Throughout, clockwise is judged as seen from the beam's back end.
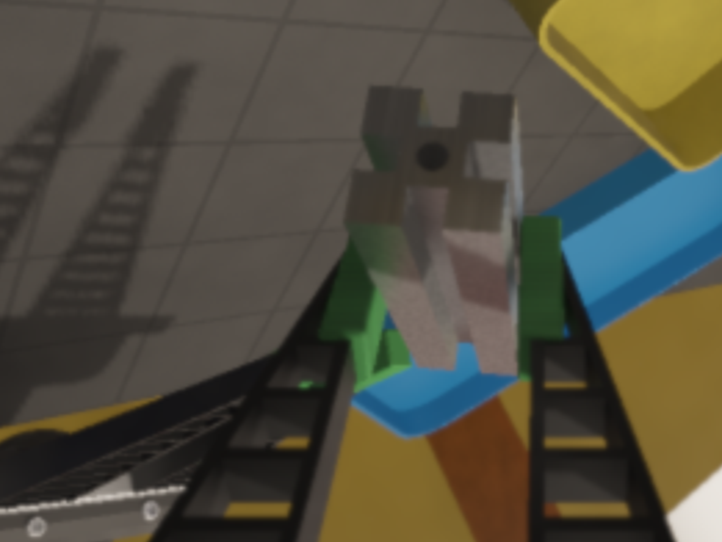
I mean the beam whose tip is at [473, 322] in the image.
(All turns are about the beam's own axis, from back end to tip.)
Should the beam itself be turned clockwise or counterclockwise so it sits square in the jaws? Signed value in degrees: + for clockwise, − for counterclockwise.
-4.7
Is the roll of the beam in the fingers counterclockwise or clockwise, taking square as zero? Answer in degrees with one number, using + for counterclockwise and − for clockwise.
-4.7
